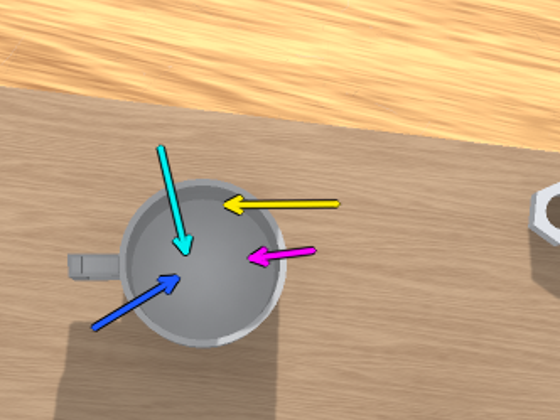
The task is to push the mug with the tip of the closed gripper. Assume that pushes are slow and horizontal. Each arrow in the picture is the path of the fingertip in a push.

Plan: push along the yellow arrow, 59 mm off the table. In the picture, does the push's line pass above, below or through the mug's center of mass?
Above it

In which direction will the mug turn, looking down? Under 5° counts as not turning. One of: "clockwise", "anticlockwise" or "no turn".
anticlockwise
